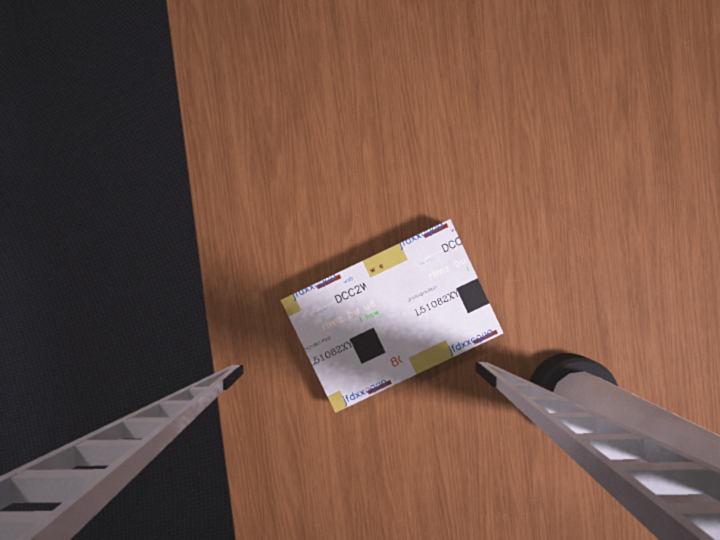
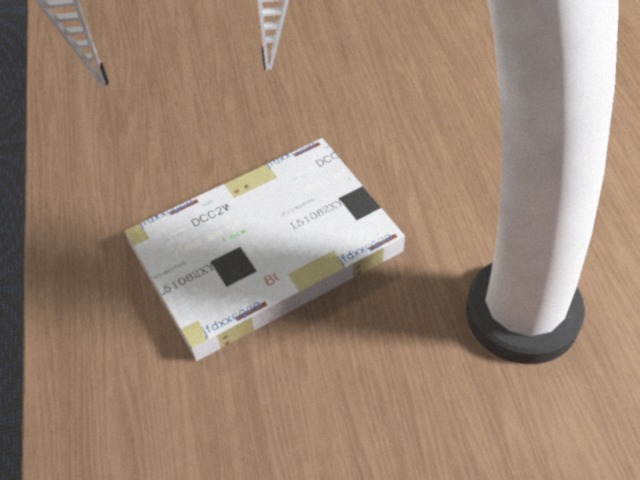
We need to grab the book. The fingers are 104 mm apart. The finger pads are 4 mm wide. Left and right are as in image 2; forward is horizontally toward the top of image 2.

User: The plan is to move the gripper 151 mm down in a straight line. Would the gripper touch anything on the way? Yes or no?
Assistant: No
